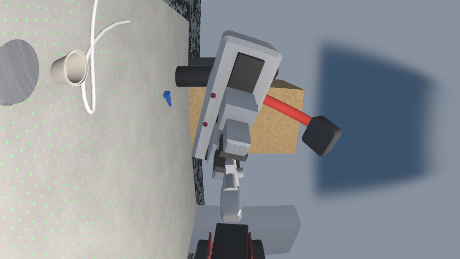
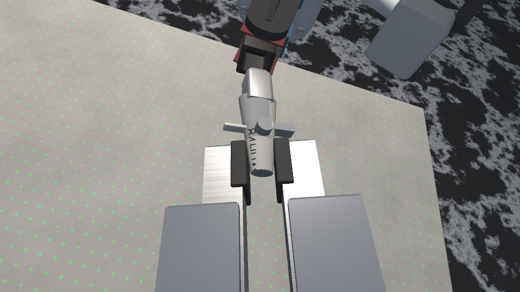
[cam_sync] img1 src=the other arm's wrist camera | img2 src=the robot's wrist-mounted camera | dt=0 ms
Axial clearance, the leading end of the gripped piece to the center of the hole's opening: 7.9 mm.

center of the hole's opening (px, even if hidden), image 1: (232, 231)
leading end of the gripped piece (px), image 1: (231, 218)
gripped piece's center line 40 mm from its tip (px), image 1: (230, 167)
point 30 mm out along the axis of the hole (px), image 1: (235, 192)
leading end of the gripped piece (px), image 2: (256, 75)
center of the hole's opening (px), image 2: (255, 63)
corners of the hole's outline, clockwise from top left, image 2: (245, 48), (271, 56), (264, 76), (240, 69)
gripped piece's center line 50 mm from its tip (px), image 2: (261, 166)
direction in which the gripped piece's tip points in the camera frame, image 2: [-0.05, -0.84, 0.54]
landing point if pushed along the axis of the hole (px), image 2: (257, 65)
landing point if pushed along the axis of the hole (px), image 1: (230, 230)

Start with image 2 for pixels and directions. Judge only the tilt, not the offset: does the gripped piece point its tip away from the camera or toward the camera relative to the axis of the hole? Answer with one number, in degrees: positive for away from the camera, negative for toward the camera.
-6

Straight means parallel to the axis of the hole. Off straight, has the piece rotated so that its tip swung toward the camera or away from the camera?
Toward the camera

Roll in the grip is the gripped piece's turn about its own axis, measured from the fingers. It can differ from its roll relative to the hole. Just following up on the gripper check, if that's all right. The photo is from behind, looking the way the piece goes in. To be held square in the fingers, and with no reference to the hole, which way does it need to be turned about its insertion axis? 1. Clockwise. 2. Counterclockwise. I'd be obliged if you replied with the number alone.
2

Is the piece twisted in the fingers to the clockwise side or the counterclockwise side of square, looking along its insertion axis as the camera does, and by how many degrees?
the clockwise side, 20 degrees
